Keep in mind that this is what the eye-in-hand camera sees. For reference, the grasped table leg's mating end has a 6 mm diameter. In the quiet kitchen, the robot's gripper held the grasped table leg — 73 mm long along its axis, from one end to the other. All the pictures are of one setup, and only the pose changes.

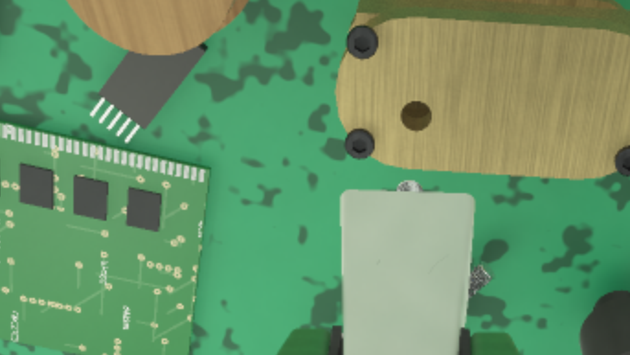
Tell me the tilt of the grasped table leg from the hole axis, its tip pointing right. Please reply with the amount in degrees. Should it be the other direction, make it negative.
0.0
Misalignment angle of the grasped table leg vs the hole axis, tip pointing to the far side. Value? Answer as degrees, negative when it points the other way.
0.0
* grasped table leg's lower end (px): (409, 193)

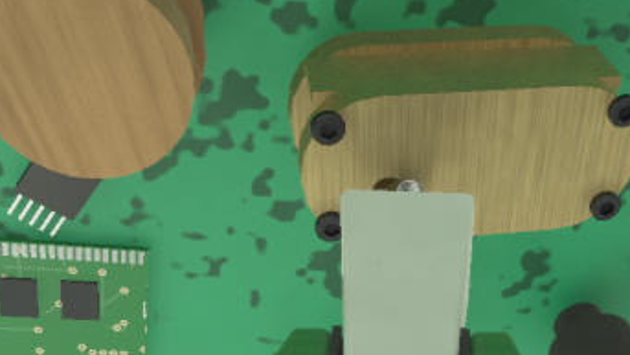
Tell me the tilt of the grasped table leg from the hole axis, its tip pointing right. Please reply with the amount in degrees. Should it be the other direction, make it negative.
9.9
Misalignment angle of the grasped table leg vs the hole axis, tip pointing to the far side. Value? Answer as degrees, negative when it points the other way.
8.6
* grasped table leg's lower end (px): (409, 193)

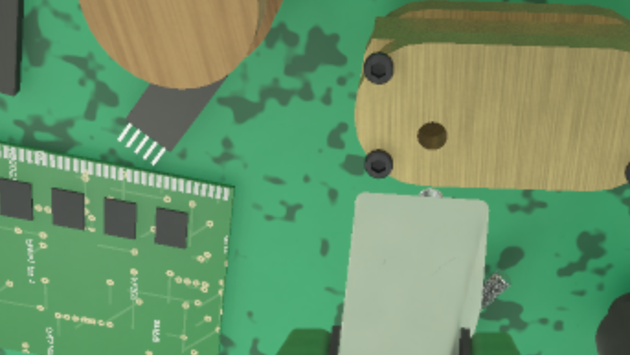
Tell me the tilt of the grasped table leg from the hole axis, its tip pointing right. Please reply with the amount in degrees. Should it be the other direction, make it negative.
4.4
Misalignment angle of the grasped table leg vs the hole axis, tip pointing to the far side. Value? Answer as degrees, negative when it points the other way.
2.7
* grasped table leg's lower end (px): (430, 201)

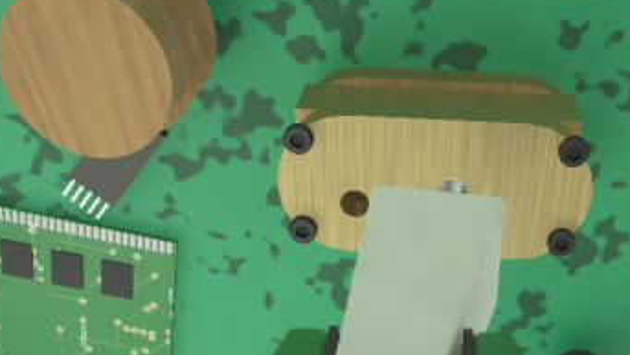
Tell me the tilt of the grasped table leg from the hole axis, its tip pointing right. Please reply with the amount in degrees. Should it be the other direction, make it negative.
6.6
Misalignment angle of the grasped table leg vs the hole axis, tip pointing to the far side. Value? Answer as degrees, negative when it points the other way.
-1.6
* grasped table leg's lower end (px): (453, 191)

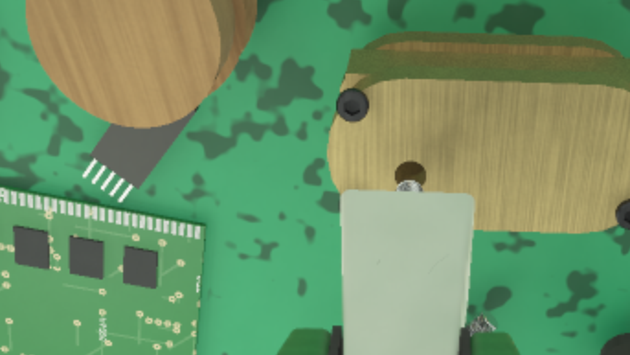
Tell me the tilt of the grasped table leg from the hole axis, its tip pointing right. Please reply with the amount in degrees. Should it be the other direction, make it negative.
0.0
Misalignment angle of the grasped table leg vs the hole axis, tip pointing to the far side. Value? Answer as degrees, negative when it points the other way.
0.0
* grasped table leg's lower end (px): (409, 193)

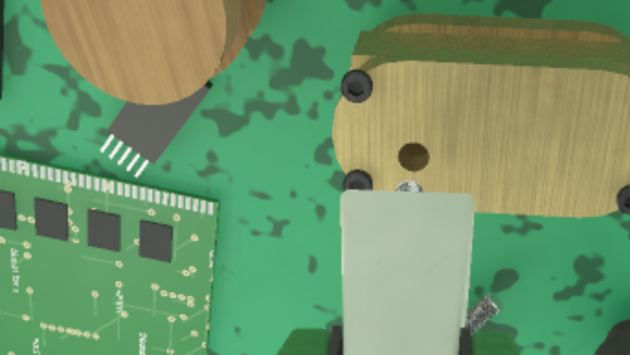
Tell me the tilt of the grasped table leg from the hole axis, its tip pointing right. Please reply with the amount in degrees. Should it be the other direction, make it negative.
-2.6
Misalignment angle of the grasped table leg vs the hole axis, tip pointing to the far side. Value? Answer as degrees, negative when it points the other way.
1.5
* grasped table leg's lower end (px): (409, 193)

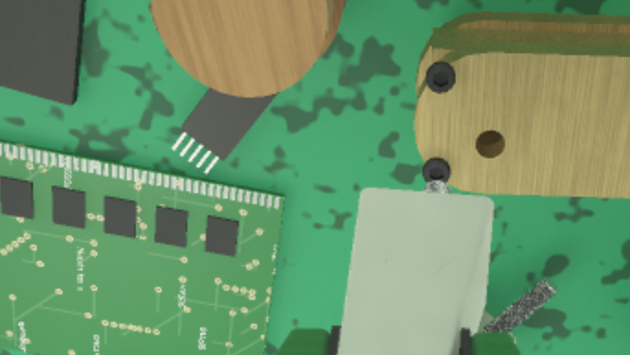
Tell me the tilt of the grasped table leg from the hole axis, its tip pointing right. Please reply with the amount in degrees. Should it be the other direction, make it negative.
5.8
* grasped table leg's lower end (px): (437, 193)

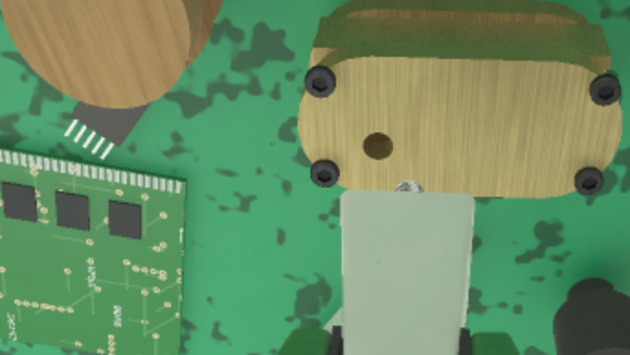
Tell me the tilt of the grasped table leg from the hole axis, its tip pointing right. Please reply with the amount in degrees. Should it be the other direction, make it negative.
0.8
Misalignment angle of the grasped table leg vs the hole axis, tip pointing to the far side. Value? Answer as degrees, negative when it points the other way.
7.2
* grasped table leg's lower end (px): (409, 193)
